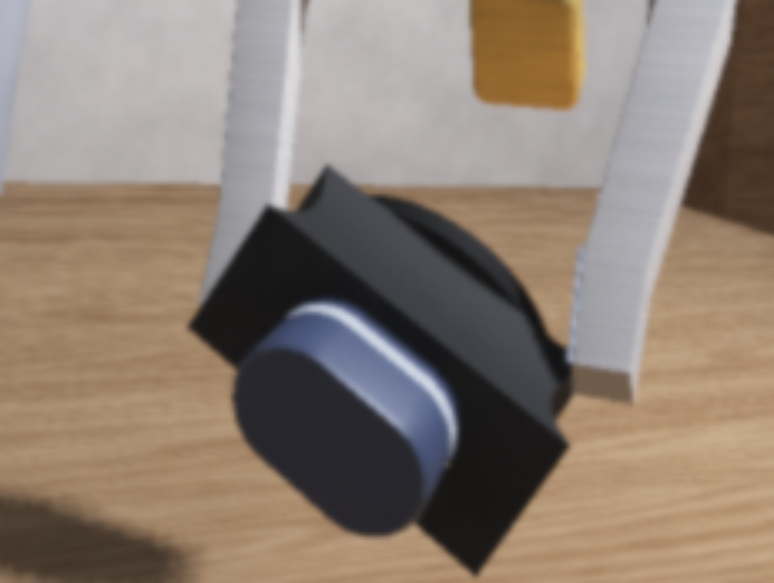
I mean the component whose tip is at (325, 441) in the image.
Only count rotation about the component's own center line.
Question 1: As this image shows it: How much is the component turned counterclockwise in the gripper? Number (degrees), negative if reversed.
-32
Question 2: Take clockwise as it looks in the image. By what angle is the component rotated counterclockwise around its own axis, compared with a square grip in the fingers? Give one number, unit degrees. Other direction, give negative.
-32
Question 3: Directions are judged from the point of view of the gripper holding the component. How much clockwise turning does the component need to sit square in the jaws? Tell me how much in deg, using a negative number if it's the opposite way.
32
